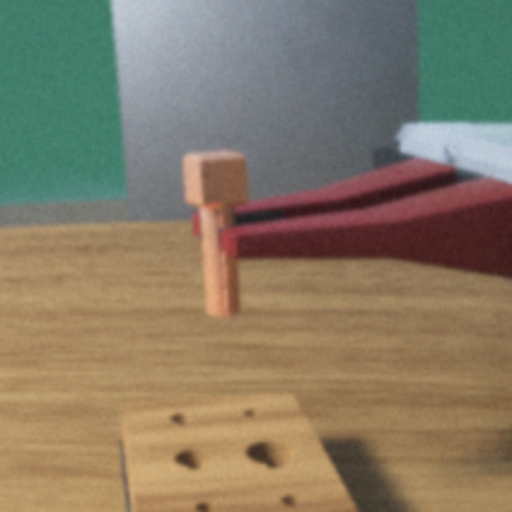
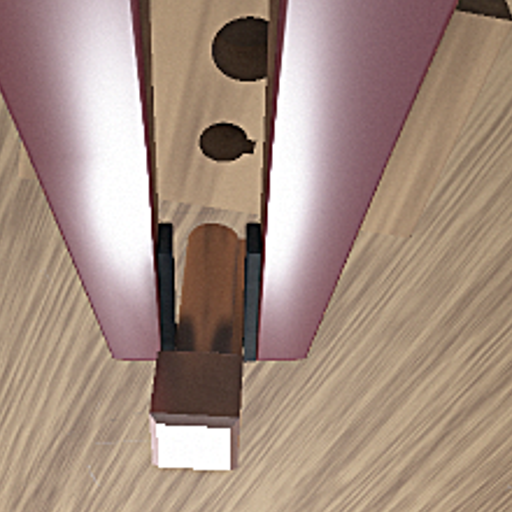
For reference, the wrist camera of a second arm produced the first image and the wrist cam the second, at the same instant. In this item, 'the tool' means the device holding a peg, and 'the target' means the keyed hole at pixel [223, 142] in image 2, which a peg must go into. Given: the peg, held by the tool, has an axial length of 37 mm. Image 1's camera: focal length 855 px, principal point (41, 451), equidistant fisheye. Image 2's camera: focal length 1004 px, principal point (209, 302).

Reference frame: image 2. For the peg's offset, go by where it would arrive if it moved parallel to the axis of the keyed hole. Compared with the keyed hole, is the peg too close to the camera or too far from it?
Too close

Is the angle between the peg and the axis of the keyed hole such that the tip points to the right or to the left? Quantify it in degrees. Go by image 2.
4 deg right

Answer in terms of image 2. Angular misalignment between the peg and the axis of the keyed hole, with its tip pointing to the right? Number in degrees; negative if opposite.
4

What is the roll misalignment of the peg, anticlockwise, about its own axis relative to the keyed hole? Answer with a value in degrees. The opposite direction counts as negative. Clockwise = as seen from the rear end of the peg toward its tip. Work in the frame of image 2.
12

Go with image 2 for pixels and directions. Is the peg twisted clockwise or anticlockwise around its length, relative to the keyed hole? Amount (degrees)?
12 deg anticlockwise
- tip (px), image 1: (223, 311)
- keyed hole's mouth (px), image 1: (192, 458)
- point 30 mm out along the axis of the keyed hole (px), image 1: (189, 343)
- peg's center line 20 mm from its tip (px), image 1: (219, 227)
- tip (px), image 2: (213, 242)
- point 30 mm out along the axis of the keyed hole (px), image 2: (225, 259)
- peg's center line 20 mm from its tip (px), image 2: (204, 344)
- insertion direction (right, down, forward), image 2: [0.00, -0.73, 0.68]
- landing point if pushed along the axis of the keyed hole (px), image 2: (213, 99)
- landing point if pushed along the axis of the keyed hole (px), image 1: (224, 448)
